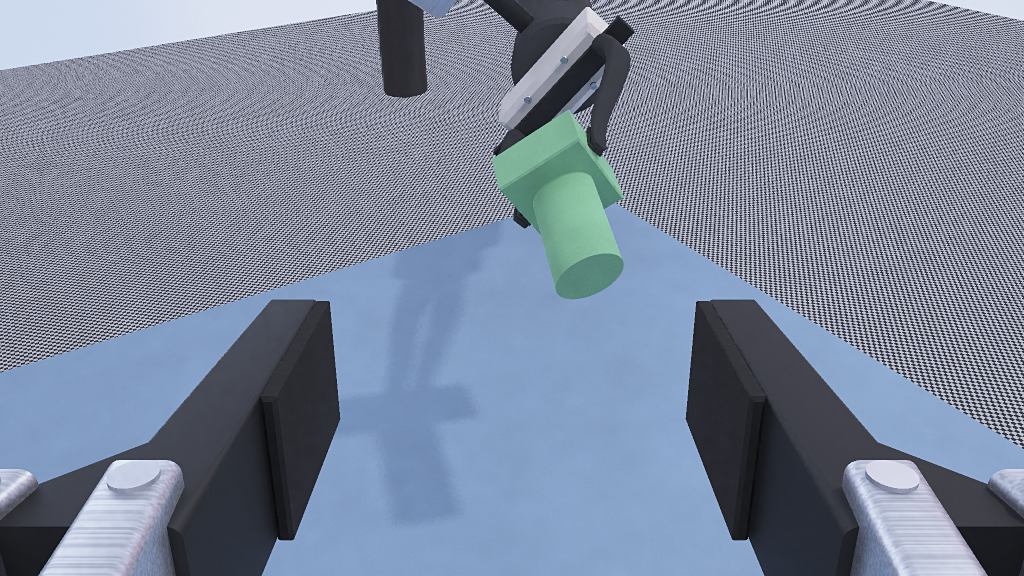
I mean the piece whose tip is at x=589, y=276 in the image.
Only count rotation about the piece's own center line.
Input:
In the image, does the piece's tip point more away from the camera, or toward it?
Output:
toward

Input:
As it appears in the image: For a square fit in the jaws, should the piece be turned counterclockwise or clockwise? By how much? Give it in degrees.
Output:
counterclockwise, 16°
